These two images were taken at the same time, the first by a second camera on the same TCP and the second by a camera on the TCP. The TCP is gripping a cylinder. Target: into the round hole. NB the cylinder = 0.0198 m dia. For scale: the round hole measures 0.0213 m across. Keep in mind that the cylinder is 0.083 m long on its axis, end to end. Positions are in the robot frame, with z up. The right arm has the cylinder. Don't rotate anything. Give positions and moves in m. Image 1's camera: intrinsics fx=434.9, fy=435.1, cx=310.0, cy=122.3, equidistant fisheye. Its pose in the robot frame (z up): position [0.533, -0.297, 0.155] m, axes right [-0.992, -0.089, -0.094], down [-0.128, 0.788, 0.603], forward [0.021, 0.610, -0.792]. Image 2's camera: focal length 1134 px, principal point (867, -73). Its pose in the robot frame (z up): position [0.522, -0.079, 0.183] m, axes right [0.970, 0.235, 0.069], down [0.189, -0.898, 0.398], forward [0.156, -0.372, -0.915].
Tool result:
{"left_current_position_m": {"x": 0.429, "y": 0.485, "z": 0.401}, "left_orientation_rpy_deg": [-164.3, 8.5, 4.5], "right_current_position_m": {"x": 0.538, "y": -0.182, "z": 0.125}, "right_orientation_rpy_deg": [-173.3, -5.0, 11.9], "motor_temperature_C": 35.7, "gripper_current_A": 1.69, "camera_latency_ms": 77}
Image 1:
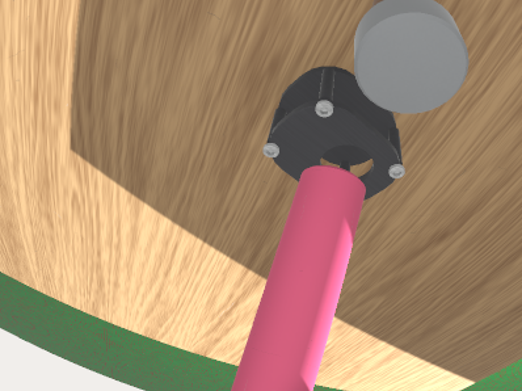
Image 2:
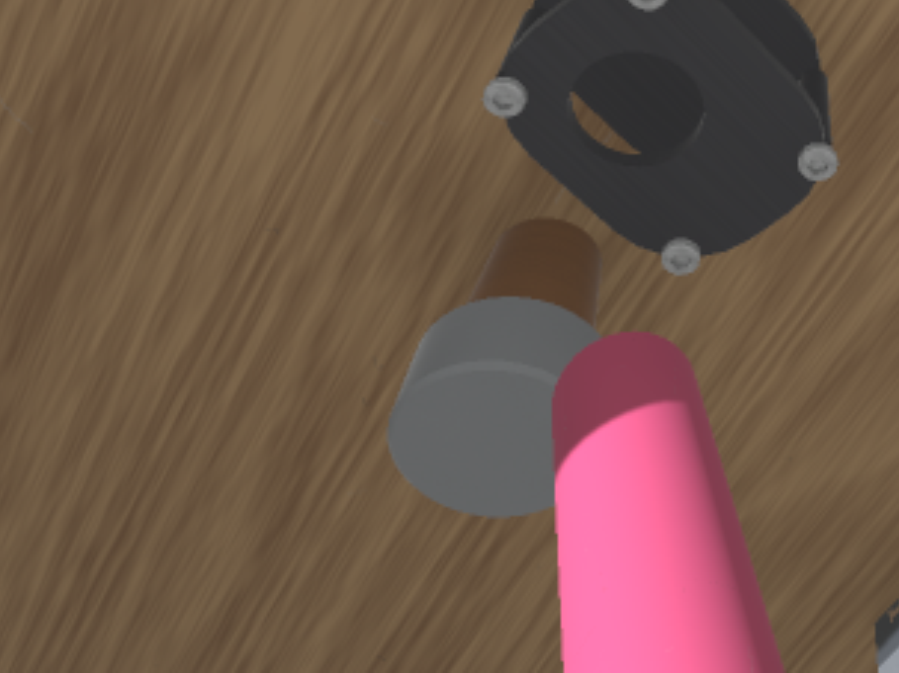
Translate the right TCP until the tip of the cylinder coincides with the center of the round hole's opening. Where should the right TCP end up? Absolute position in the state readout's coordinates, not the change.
{"x": 0.532, "y": -0.158, "z": 0.091}
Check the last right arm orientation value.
[-173.3, -5.0, 11.9]
